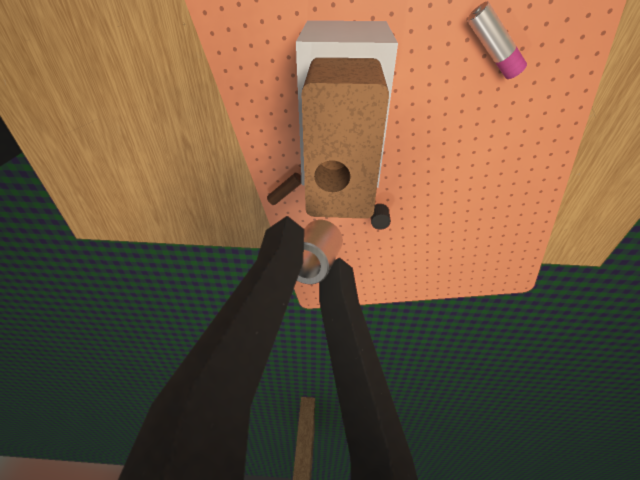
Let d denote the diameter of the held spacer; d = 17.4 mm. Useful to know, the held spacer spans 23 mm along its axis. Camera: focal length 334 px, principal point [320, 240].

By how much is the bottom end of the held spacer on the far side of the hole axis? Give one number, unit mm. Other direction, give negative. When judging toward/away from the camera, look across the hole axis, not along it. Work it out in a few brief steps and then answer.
Leading end at [322, 238], hole at [332, 176]
Gap along the axis ≈ 46.8 mm
Pushed straight in, it lands at [327, 180]
Its miss has a component of 3.8 px away from the camera
Scale that way ≈ 1.67 px/mm
Offset = 3.8 / 1.67 = 2.3 mm
Answer: 2.3
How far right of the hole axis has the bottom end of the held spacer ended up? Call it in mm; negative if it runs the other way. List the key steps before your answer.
Leading end at [322, 238], hole at [332, 176]
Gap along the axis ≈ 46.8 mm
Pushed straight in, it lands at [327, 180]
Its miss has a component of 4.6 px left
Scale that way ≈ 1.91 px/mm
Offset = 4.6 / 1.91 = 2.4 mm
Answer: -2.4
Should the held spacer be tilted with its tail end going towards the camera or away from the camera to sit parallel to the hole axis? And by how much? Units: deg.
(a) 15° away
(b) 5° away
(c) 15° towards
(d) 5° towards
a
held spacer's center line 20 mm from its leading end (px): [307, 261]
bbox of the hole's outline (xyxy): [314, 160, 350, 192]
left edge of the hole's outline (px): [314, 175]
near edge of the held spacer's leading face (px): [325, 220]
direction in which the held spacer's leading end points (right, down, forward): [0.28, -0.41, 0.87]
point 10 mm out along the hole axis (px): [331, 187]
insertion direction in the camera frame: [0.06, -0.66, 0.75]
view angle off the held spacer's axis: 29°
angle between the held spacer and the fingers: 27°
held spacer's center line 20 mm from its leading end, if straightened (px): [319, 273]
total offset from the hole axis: 3.3 mm
